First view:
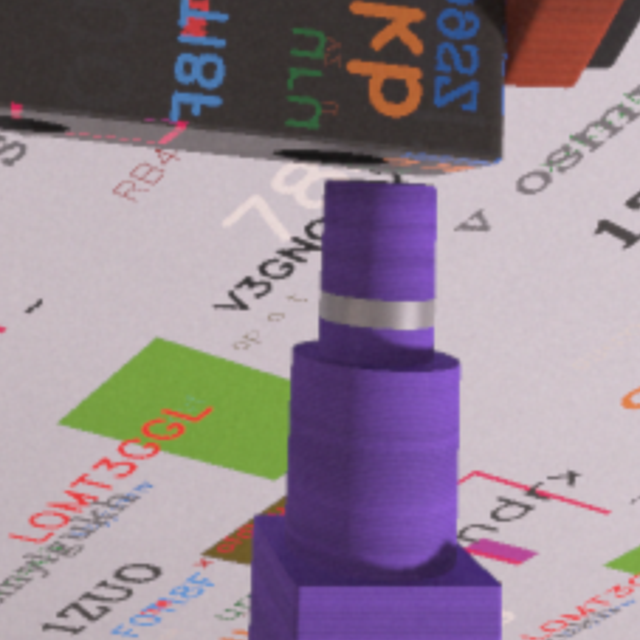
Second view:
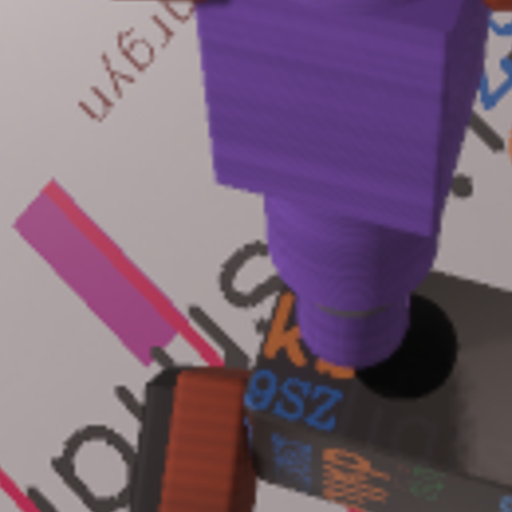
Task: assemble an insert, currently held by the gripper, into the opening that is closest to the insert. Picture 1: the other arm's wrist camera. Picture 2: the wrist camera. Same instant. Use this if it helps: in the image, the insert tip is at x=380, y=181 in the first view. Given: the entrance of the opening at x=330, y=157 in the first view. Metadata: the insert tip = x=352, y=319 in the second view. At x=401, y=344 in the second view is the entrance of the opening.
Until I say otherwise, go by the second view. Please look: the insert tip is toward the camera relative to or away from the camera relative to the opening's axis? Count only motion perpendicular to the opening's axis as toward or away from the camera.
Away
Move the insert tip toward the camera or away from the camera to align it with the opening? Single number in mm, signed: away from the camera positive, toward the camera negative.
-1.5
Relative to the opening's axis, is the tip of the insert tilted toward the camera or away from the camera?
Toward
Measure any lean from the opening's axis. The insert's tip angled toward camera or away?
toward
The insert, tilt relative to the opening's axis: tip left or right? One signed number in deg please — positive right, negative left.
2
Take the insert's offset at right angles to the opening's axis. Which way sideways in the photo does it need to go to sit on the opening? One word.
right
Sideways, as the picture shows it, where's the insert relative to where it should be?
Too far left
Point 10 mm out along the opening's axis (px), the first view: x=324, y=255
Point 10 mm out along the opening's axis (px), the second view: x=406, y=309
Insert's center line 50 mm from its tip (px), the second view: x=353, y=27
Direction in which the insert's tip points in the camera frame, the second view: [0.00, 0.68, 0.73]
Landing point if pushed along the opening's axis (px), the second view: x=352, y=326
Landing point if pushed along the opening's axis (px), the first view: x=381, y=163
